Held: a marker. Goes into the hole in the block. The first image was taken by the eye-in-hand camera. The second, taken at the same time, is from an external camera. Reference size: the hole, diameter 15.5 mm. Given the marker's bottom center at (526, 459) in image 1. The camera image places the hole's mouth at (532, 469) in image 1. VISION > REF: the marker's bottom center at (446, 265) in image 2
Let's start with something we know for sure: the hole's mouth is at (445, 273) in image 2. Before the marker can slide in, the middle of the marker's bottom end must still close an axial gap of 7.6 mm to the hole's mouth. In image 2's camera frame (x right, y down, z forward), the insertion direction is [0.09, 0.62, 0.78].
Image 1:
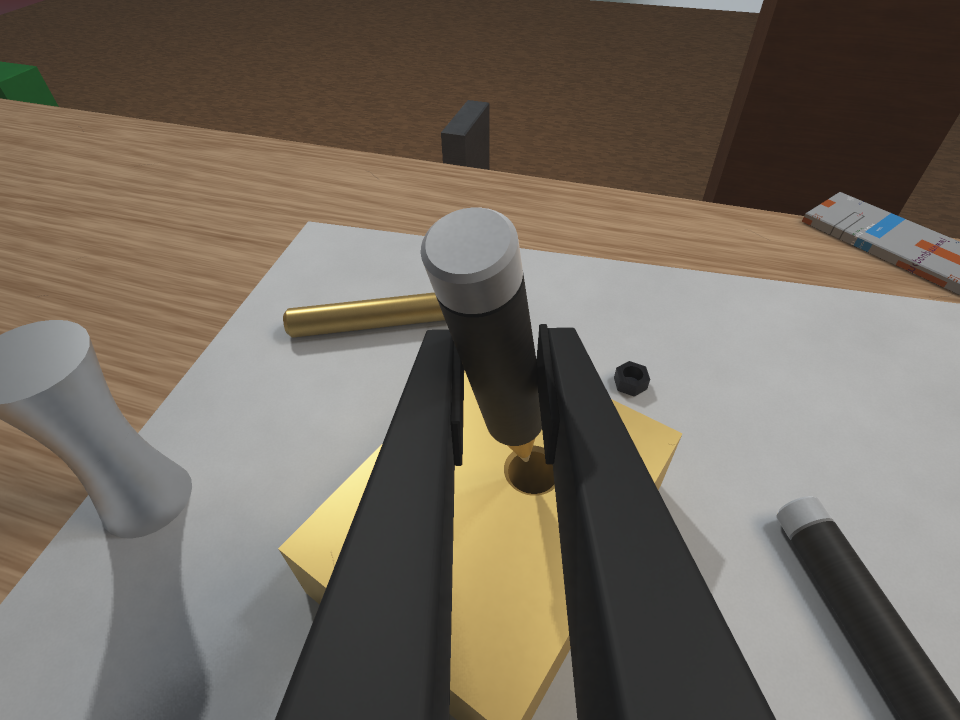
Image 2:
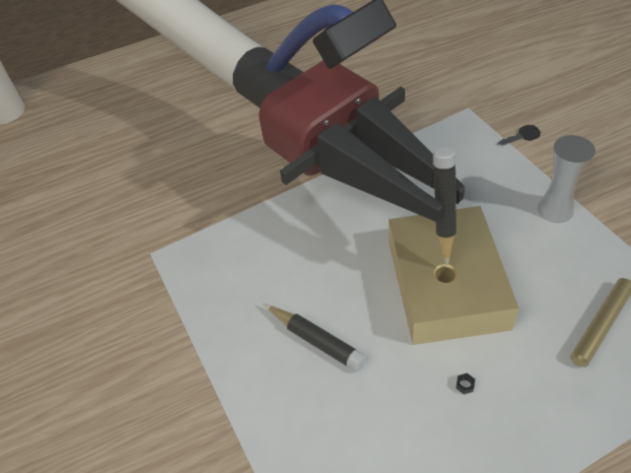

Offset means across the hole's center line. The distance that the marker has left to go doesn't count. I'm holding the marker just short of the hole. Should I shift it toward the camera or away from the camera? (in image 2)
I should shift it toward the camera.
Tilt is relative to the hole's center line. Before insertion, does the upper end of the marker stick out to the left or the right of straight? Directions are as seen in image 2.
left
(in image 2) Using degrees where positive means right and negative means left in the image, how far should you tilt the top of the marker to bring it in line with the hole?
6°
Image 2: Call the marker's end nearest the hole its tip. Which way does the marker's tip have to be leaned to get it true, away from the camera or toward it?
Away
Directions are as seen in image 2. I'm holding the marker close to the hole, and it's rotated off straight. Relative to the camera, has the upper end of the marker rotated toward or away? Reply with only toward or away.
away
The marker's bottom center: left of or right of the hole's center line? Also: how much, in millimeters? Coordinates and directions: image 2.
0 mm
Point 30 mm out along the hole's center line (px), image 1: (538, 409)
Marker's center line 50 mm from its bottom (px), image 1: (506, 384)
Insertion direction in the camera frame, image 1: [0.01, 0.69, 0.73]
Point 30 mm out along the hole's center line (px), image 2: (448, 250)
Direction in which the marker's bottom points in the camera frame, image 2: [0.14, 0.81, 0.57]
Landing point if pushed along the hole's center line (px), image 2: (446, 270)
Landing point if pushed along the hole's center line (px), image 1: (524, 473)
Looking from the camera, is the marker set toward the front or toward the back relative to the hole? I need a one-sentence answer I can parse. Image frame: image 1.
It is set toward the front.
